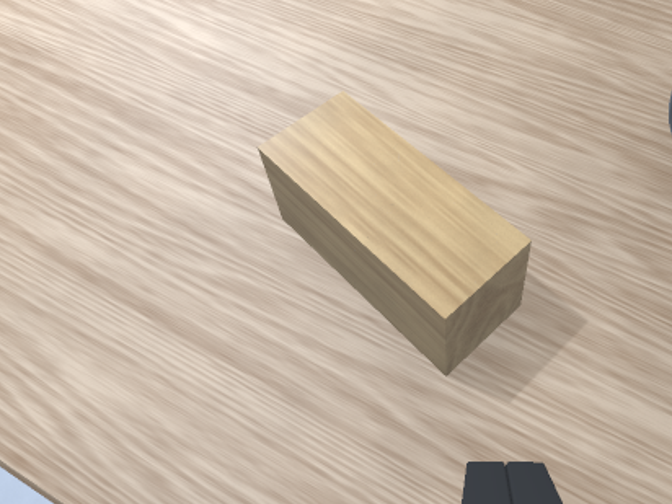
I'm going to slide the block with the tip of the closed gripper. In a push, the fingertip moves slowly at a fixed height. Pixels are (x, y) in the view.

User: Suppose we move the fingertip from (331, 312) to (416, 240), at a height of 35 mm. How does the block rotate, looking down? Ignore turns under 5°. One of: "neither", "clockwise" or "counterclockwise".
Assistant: counterclockwise
